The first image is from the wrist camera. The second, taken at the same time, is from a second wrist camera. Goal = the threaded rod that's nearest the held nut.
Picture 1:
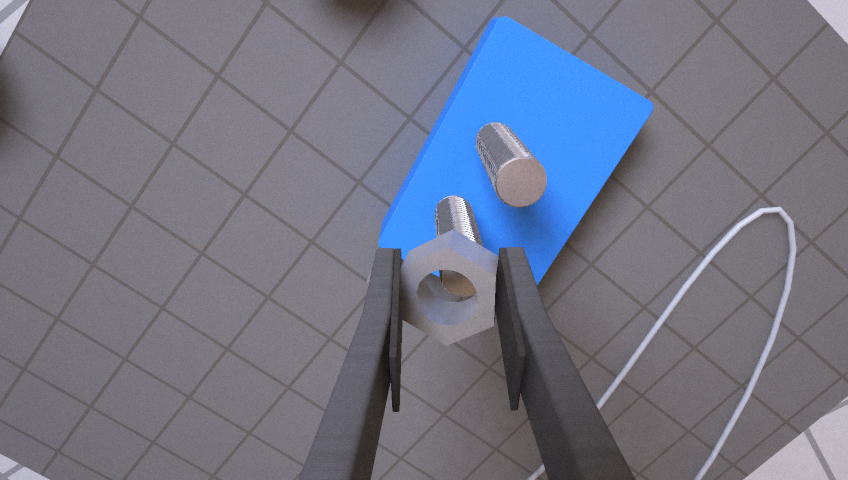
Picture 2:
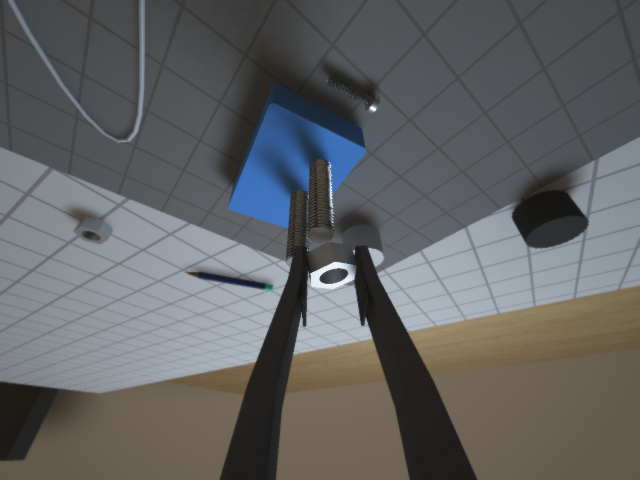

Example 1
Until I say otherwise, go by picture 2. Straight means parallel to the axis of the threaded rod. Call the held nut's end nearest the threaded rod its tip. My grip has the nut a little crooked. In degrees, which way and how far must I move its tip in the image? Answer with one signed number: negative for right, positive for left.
-10.5°
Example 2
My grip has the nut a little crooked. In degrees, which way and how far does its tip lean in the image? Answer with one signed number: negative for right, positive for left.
10.5°
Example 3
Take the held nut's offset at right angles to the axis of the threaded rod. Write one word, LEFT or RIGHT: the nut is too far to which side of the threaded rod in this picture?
RIGHT
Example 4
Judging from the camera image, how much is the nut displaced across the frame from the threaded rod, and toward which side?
4 mm toward the right
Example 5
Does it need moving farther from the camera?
No.
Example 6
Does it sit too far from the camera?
Yes.
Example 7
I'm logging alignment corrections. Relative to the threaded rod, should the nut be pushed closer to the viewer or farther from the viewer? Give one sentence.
It should be pushed closer to the viewer.
